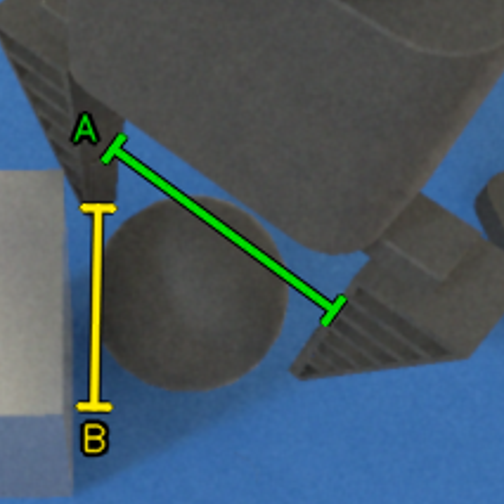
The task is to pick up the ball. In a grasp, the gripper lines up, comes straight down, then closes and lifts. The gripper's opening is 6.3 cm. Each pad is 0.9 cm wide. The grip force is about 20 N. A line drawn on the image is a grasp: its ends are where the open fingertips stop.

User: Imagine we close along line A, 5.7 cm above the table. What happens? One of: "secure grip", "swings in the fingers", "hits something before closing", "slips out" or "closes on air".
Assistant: closes on air
